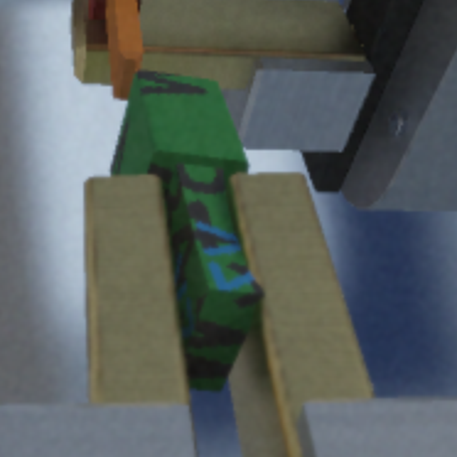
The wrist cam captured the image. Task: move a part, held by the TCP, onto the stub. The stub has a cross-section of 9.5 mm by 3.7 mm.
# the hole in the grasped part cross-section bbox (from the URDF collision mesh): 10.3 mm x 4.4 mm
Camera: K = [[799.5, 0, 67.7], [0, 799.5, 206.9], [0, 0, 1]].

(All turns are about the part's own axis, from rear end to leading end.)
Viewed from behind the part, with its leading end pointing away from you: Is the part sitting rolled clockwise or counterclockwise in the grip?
clockwise

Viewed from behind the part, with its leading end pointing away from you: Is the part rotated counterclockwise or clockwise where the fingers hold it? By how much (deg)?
11 degrees clockwise

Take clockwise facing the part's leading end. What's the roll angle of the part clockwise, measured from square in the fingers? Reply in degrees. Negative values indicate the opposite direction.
-11

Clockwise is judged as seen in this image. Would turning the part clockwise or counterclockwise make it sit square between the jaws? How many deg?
11 degrees counterclockwise
